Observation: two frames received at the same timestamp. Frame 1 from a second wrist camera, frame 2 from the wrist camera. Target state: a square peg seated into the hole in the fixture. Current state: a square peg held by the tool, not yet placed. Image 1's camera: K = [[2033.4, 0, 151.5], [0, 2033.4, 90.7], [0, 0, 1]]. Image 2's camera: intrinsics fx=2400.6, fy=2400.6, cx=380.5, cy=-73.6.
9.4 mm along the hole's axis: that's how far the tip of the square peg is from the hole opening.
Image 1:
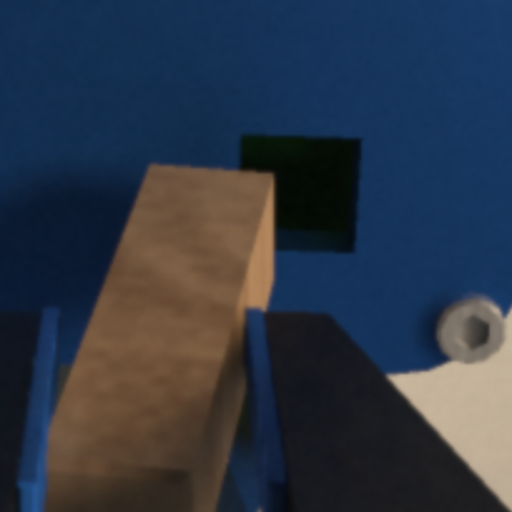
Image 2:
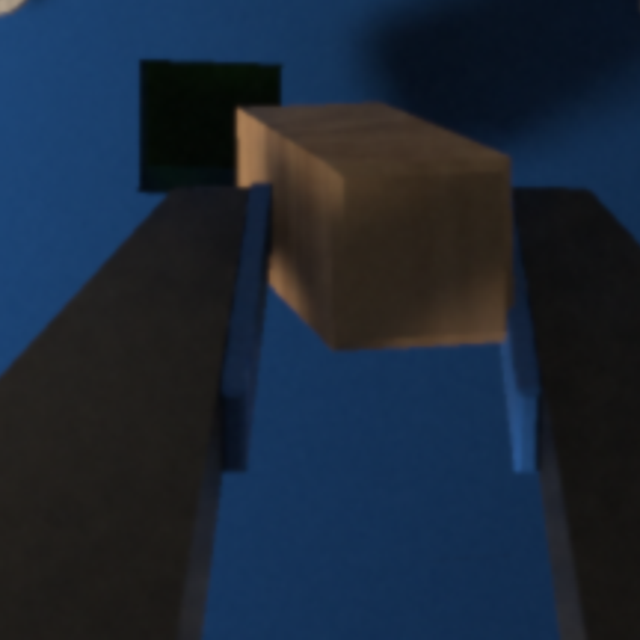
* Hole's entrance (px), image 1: [298, 194]
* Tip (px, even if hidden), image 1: [213, 218]
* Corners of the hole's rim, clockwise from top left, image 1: [240, 133], [362, 138], [354, 253], [235, 249]
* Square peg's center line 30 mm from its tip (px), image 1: [150, 418]
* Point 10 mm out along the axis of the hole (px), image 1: [305, 227]
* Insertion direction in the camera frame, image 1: [0.00, -0.25, 0.97]
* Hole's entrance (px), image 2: [209, 128]
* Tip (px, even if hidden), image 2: [308, 176]
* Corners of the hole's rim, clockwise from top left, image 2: [139, 58], [282, 63], [278, 197], [138, 193]
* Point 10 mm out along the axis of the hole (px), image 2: [200, 171]
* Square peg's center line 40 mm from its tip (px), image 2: [413, 247]
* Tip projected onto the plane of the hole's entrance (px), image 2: [312, 136]
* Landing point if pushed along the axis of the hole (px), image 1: [210, 187]
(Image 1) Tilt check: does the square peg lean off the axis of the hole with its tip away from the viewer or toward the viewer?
Toward
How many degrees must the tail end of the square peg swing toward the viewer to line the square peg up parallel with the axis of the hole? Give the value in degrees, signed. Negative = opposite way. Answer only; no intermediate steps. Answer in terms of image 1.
12
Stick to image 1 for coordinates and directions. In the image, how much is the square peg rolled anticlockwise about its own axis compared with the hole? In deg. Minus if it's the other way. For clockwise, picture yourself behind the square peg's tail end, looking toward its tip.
2
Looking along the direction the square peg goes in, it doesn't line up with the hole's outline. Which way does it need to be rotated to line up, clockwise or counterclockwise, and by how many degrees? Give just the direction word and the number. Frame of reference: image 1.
clockwise 2
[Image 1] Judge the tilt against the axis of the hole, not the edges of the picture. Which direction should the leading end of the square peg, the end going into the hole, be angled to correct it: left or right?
left
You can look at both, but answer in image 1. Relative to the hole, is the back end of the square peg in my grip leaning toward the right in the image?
No
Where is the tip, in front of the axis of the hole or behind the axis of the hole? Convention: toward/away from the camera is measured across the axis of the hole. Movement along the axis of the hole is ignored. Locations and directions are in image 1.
In front
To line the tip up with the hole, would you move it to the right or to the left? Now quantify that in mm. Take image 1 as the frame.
Right, 8 mm
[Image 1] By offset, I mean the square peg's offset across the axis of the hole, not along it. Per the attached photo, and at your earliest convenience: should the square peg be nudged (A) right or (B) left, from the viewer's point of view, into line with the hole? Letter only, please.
A
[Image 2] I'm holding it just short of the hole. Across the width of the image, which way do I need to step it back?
To the left.
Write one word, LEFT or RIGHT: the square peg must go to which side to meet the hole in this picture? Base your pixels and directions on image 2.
LEFT
